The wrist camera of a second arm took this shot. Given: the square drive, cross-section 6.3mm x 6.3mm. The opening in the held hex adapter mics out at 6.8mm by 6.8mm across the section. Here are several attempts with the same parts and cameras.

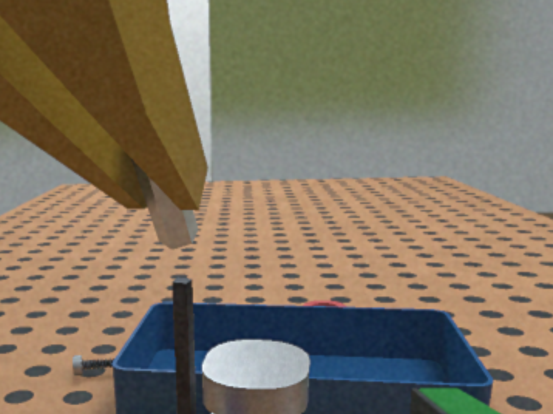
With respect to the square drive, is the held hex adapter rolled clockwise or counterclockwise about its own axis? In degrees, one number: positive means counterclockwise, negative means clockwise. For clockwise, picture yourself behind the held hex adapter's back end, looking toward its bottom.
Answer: 0
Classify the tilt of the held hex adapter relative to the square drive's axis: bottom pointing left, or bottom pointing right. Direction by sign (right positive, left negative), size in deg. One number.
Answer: 12
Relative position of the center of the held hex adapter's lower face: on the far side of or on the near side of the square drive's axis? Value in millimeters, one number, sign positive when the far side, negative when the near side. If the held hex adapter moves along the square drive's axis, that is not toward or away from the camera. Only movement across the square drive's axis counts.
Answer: -1.5
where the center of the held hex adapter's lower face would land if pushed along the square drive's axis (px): [180, 281]
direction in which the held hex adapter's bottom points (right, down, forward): [0.22, 0.67, 0.71]

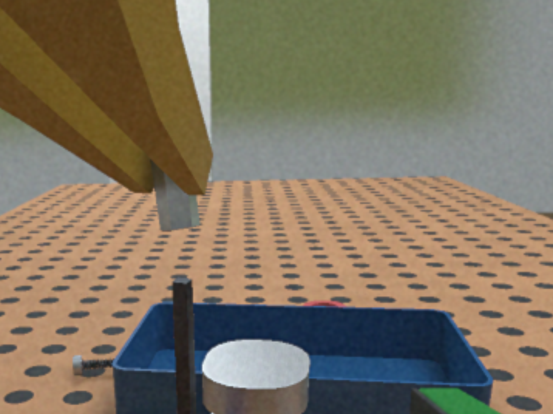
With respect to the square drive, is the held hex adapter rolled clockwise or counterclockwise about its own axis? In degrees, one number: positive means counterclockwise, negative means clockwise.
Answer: 0
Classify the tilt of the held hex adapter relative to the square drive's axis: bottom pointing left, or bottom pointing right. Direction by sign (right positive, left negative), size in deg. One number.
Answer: 6
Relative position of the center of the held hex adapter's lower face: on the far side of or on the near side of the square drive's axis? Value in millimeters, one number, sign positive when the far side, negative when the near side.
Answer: 3.5
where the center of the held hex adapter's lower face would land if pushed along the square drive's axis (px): [182, 277]
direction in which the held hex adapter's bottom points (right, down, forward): [0.13, 0.97, 0.19]

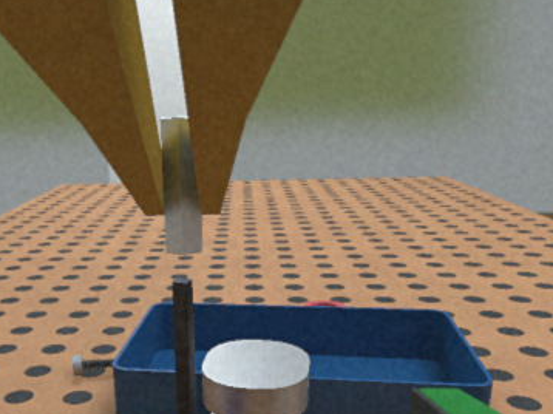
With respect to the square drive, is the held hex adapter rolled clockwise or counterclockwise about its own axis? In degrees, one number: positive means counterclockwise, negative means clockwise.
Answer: 19
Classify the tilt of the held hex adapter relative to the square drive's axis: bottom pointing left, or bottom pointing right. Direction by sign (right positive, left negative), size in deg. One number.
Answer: 0
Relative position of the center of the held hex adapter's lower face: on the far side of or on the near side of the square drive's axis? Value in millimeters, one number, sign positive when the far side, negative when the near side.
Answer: -1.6
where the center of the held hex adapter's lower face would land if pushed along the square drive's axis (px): [185, 281]
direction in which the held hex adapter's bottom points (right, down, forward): [0.03, 0.94, 0.33]

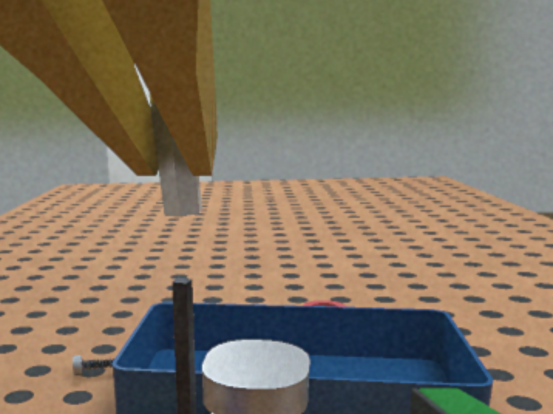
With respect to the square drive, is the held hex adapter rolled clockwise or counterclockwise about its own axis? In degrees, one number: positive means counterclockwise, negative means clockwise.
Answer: 15
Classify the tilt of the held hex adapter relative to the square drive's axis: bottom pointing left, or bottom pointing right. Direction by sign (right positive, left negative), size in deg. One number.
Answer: 5
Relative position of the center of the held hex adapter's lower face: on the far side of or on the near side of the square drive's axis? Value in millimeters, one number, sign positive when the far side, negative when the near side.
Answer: 3.2
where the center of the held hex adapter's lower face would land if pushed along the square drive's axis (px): [185, 277]
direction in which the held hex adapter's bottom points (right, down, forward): [0.11, 0.93, 0.36]

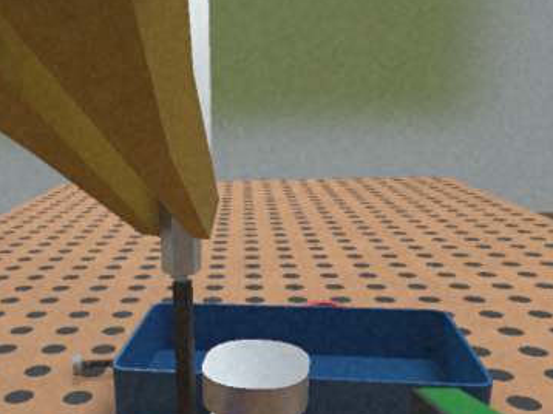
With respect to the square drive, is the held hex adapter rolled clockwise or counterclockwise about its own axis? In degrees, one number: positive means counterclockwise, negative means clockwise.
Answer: 0
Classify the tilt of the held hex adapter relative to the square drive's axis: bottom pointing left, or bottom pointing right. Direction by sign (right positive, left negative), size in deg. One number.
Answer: 0
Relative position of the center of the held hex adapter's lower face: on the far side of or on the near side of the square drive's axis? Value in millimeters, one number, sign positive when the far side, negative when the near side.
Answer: 0.1
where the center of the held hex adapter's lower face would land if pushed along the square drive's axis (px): [182, 280]
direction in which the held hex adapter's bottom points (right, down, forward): [0.03, 0.94, 0.33]

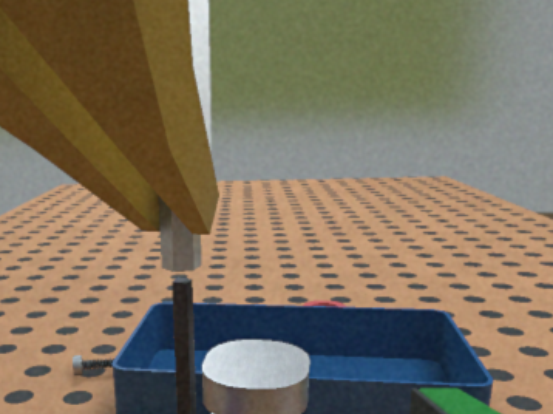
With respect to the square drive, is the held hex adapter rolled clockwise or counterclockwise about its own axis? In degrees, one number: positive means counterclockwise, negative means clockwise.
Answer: 0
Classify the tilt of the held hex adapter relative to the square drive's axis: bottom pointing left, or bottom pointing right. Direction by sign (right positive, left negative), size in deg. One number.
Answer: 0
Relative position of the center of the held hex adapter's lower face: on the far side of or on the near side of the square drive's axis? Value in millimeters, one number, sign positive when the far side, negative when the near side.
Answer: 0.0
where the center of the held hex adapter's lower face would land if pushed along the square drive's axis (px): [182, 280]
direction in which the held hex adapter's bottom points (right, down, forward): [0.03, 0.94, 0.33]

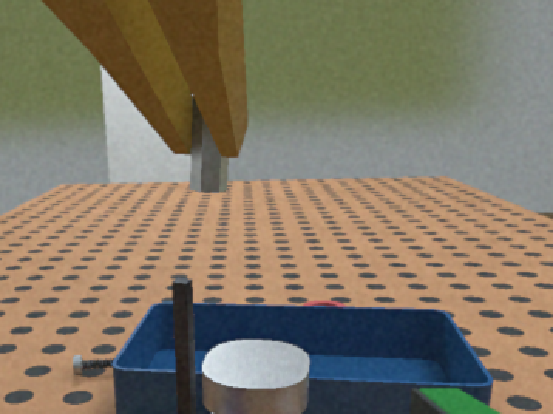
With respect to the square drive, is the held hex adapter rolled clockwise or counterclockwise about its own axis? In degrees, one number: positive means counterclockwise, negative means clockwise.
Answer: -4
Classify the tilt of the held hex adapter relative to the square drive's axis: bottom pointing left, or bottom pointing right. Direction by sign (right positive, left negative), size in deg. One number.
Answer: -3
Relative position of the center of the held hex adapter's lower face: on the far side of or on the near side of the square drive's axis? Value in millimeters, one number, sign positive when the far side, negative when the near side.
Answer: 29.1
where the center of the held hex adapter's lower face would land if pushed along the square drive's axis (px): [209, 260]
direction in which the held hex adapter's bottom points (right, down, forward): [-0.03, 0.95, 0.30]

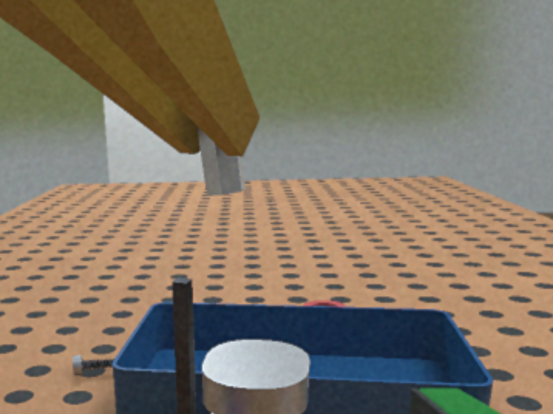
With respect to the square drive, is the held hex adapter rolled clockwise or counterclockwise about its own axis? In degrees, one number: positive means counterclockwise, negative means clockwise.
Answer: 8
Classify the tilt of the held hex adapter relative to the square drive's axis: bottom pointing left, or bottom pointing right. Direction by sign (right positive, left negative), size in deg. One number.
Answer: 7
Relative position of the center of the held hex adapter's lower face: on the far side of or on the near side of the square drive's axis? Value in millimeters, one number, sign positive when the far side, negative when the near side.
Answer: 6.1
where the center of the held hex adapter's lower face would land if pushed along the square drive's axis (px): [227, 274]
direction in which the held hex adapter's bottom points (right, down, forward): [0.15, 0.95, 0.28]
